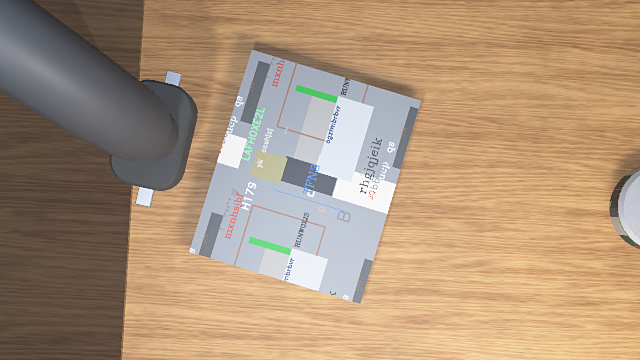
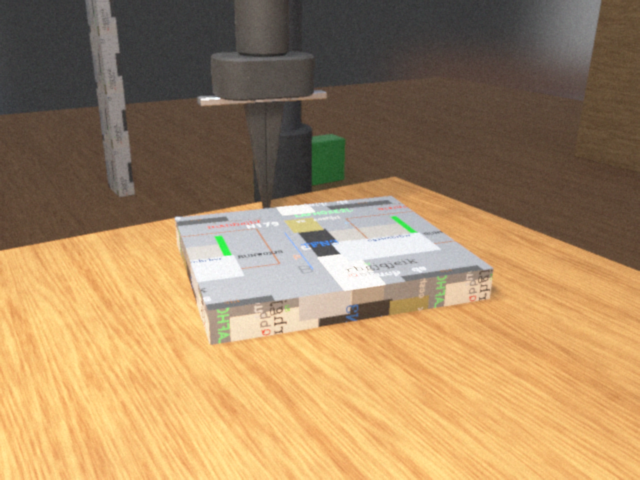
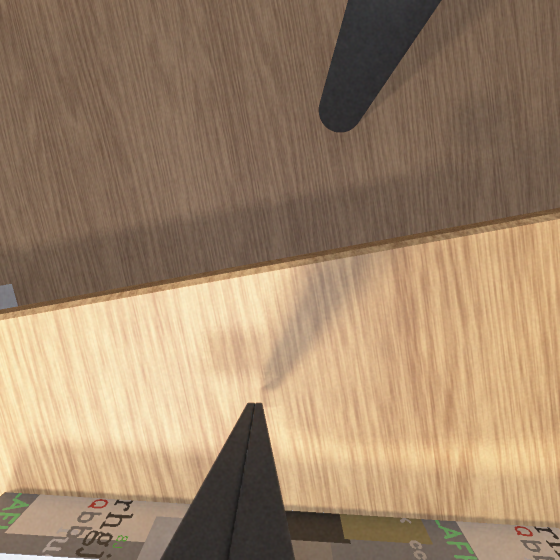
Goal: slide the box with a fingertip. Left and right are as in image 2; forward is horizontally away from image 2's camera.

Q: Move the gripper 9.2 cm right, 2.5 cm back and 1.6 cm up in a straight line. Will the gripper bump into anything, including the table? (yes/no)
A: yes
